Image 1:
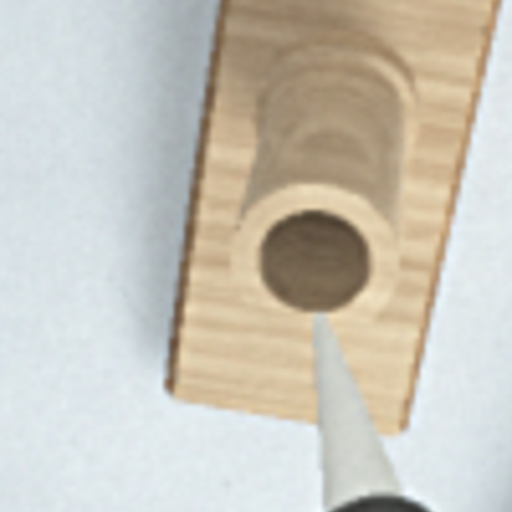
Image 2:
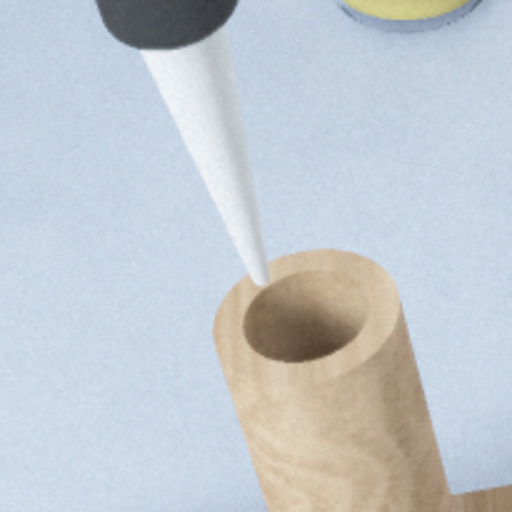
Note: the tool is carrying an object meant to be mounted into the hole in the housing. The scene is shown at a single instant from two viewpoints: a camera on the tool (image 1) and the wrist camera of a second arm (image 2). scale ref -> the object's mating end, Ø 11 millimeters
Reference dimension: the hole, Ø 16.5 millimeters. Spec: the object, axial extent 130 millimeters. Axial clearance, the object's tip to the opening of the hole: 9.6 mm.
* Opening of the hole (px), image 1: [314, 262]
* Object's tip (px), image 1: [319, 319]
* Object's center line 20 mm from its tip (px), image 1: [337, 395]
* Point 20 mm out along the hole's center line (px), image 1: [304, 330]
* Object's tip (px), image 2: [261, 278]
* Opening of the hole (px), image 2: [305, 315]
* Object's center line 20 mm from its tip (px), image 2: [230, 181]
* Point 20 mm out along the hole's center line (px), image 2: [272, 202]
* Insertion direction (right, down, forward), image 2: [0.19, 0.78, 0.60]
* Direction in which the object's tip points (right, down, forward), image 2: [0.15, 0.66, 0.74]
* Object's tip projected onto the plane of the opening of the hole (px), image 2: [277, 331]
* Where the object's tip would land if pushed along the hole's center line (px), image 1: [324, 287]
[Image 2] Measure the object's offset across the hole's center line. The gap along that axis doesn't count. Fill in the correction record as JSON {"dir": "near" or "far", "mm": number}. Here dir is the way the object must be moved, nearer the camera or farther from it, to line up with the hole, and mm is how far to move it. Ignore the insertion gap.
{"dir": "far", "mm": 1.3}
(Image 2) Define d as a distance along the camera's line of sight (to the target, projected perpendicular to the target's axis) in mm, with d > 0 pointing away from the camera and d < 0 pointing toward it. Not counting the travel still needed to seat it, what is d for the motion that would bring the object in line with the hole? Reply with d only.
1.3
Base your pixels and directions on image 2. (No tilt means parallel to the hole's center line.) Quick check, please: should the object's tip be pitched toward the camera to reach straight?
Yes
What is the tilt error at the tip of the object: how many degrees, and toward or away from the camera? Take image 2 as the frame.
10° away from the camera
